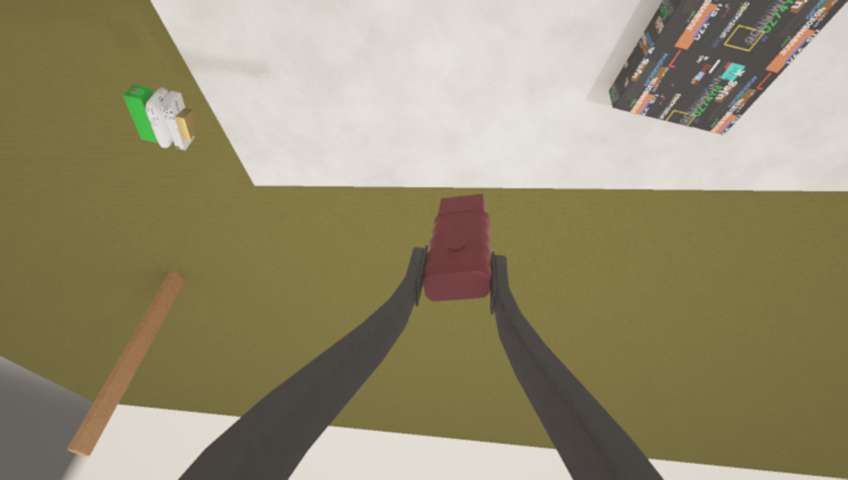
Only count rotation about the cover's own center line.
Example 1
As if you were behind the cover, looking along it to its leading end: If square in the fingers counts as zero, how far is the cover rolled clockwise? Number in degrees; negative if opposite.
-12
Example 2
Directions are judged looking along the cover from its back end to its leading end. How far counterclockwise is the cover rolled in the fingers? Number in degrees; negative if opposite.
12
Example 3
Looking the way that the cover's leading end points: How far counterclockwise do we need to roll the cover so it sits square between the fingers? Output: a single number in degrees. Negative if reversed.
-12
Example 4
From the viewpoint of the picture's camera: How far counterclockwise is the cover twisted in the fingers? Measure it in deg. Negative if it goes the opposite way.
12
